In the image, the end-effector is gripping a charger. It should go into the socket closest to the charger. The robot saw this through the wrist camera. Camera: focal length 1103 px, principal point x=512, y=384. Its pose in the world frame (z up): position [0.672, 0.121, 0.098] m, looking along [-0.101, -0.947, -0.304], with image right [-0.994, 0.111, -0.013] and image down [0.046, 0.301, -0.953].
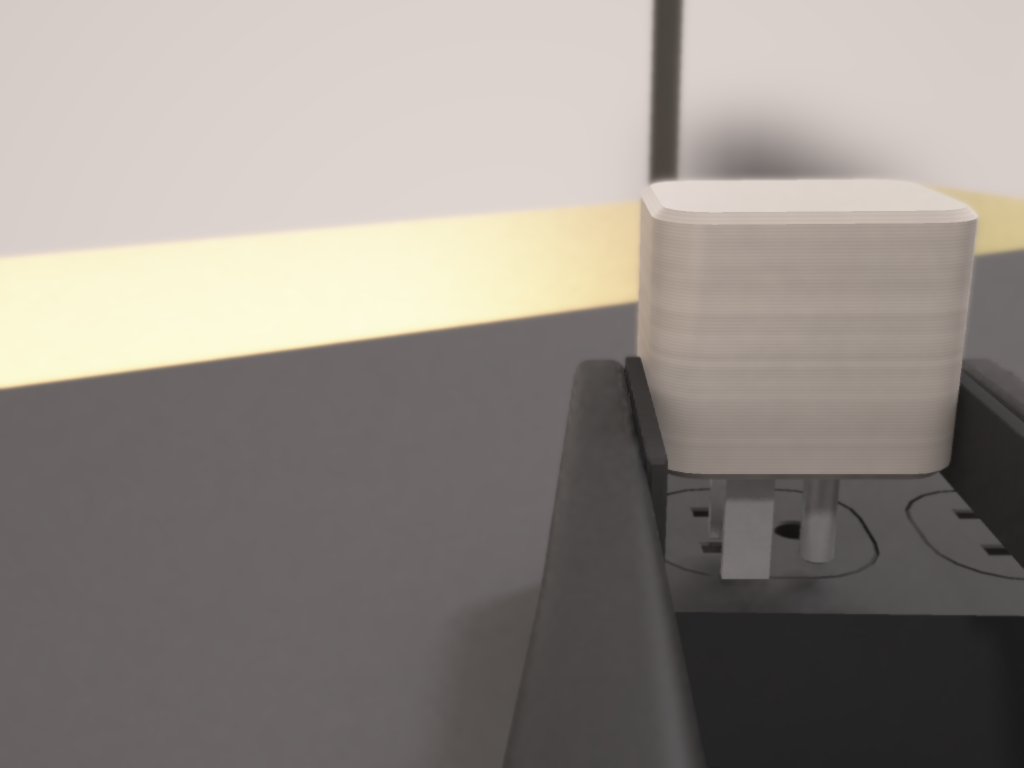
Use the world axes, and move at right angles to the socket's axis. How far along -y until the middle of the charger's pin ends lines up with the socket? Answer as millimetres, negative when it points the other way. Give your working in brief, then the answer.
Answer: Move right ≈ -2.8 mm, along [-0.94, 0.34, 0.00]
Move to the far side ≈ 13.9 mm, along [-0.34, -0.94, 0.00]
y: -2.8 × 0.34 + 13.9 × -0.94 = -14.0 mm
Answer: 14.0
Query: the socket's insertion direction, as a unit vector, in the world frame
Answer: [0.00, 0.00, -1.00]
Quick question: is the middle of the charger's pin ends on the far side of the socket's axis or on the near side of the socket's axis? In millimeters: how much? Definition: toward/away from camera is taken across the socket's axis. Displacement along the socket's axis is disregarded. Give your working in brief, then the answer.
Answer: Tip at x=773, y=557, socket at x=755, y=529
Gap along the axis ≈ 2.3 mm
Pushed straight in, it lands at x=772, y=572
Its miss has a component of 41.2 px to the near side
Scale that way ≈ 2.96 px/mm
Offset = 41.2 / 2.96 = 13.9 mm
Answer: near side, 13.9 mm
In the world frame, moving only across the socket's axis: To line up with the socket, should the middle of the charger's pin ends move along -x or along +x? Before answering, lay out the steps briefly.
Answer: Move right ≈ -2.8 mm, along [-0.94, 0.34, 0.00]
Move to the far side ≈ 13.9 mm, along [-0.34, -0.94, 0.00]
x: -2.8 × -0.94 + 13.9 × -0.34 = -2.1 mm
Answer: -x
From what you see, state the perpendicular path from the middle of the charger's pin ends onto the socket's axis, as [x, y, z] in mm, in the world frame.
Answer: [-2.2, -14.0, 0.0]
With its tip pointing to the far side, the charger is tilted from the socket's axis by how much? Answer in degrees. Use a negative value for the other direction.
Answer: 0
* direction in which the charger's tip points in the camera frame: [0.01, 0.95, 0.30]
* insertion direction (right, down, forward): [0.01, 0.95, 0.30]
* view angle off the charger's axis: 64°
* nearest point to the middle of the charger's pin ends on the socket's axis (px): x=756, y=515
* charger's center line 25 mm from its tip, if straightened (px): x=784, y=389
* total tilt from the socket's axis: 0°
